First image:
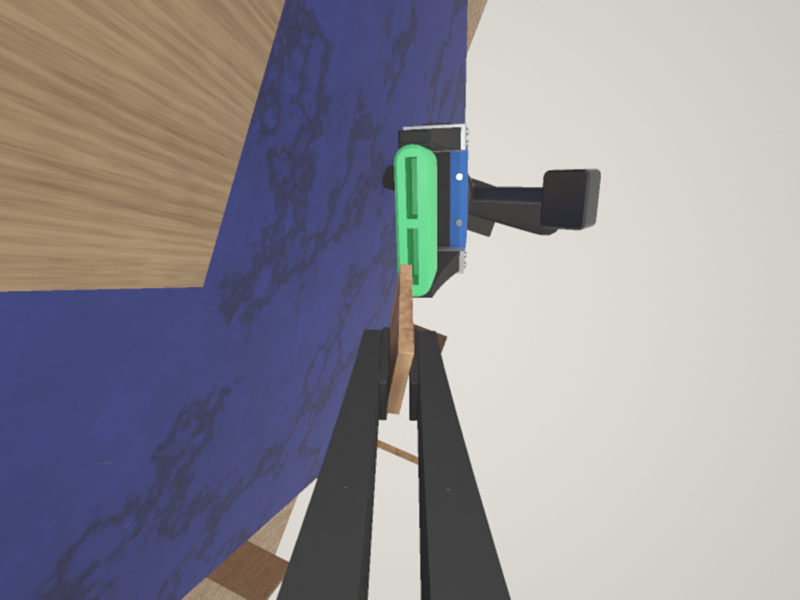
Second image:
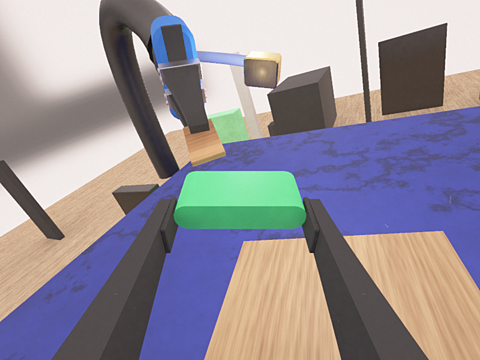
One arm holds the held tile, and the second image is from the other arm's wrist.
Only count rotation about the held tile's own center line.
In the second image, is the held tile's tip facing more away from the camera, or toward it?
toward
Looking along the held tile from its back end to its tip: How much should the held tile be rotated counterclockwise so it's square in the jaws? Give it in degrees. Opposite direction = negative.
8.3
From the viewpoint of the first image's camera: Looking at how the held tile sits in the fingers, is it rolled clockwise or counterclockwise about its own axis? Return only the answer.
clockwise
